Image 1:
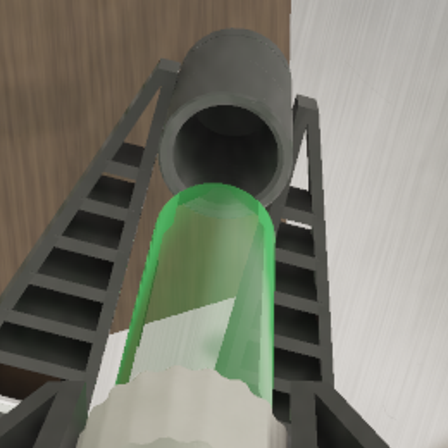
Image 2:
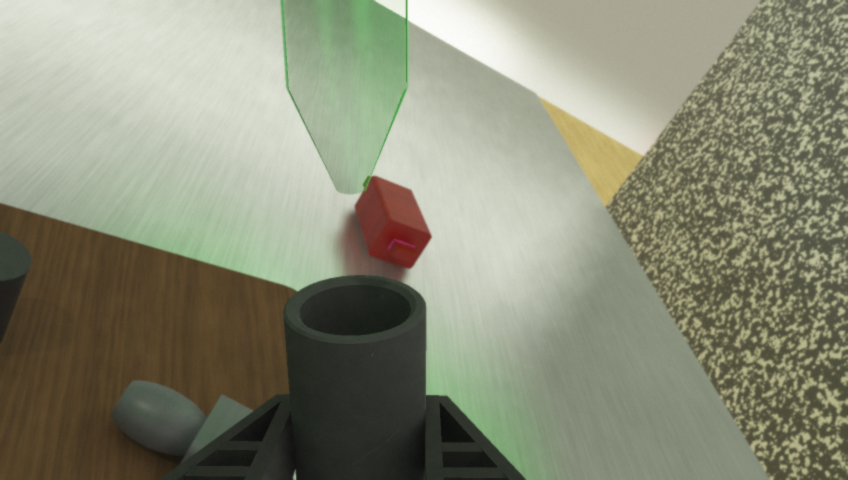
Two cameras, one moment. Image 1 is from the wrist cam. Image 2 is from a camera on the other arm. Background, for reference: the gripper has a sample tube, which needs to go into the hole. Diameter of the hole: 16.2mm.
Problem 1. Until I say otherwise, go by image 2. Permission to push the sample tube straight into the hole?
Yes. It's lined up and straight, so push it straight in.

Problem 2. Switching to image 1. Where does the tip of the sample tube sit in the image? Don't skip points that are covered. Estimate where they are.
[219, 199]

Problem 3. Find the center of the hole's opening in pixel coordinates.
[225, 157]

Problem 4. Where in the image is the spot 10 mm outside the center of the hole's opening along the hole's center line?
[222, 180]

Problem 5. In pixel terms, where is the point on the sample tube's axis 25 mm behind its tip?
[209, 276]

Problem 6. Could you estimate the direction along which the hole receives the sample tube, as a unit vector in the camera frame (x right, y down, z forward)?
[0.03, -0.28, 0.96]

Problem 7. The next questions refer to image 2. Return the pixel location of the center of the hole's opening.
[355, 304]

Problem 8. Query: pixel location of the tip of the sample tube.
[351, 189]

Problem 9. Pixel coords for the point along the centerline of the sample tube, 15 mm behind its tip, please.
[347, 78]

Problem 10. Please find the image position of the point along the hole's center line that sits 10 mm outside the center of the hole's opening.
[353, 241]

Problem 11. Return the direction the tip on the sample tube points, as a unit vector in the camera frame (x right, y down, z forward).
[-0.01, 0.92, 0.39]

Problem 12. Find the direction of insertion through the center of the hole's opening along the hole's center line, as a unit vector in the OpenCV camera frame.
[-0.01, 0.92, 0.39]

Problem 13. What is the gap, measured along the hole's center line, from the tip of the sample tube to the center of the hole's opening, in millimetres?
17.6

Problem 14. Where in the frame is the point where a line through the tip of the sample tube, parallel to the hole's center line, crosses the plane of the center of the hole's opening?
[355, 304]

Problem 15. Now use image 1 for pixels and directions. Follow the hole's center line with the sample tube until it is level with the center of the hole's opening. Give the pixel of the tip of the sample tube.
[225, 157]
